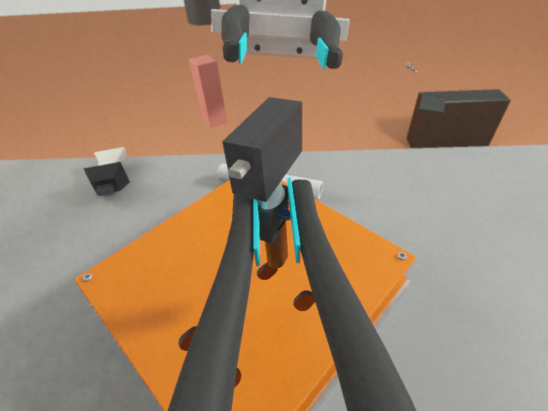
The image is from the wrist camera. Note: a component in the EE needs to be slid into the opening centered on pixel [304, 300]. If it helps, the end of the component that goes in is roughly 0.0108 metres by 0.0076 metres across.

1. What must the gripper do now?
Turn the component 19° clockwise, as seen from its back end. Move the component 11.5 mm right and 4.7 mm closer to the camera. Then push it straight in.

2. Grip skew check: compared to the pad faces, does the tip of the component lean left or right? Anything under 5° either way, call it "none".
none

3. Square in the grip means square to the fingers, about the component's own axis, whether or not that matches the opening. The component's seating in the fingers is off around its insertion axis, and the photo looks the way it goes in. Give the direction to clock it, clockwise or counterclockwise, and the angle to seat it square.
counterclockwise, 28°

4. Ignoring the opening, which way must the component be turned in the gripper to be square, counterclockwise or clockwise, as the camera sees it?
It must be turned counterclockwise in the gripper.

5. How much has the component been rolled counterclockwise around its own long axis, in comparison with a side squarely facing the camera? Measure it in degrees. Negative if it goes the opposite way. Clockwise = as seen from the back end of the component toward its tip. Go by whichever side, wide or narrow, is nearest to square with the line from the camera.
-29
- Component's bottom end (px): (277, 259)
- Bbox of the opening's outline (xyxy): [293, 290, 315, 311]
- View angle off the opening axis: 30°
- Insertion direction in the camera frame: [0.05, 0.72, 0.69]
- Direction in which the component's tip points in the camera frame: [0.06, 0.74, 0.67]
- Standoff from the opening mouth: 26.4 mm
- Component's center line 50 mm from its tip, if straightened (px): (271, 164)
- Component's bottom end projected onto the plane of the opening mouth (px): (280, 291)
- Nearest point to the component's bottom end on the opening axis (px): (305, 267)
